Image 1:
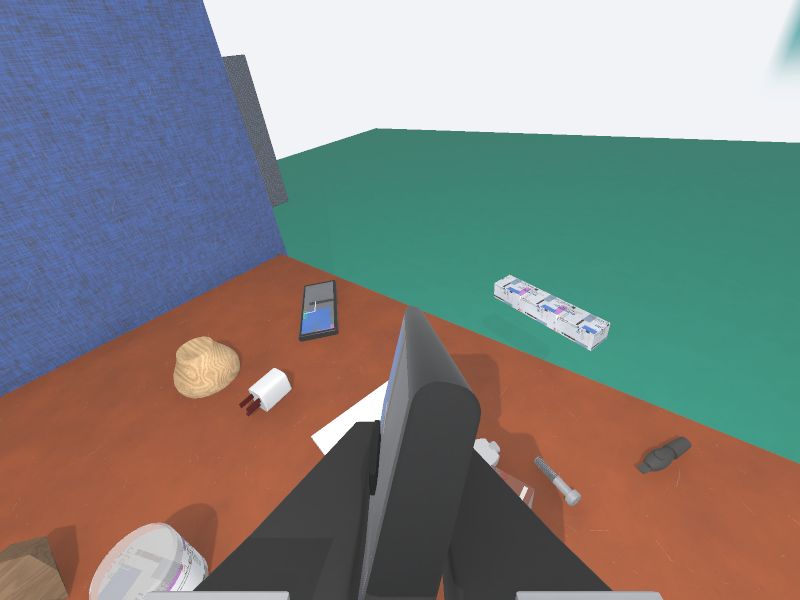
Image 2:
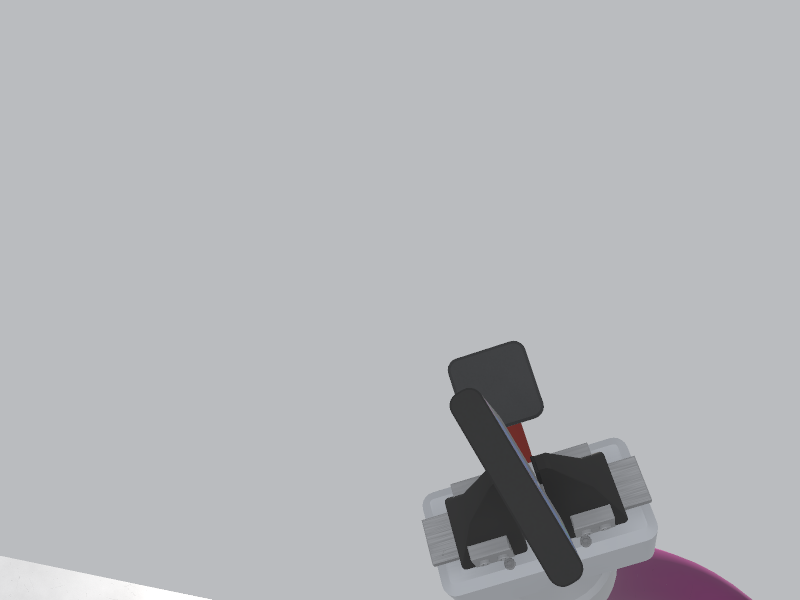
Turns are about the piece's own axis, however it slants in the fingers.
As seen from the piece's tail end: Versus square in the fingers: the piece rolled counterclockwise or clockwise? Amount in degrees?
Clockwise, 13 deg
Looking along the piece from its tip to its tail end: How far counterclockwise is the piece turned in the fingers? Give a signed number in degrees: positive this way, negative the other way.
13
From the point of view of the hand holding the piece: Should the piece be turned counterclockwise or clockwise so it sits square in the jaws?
Counterclockwise
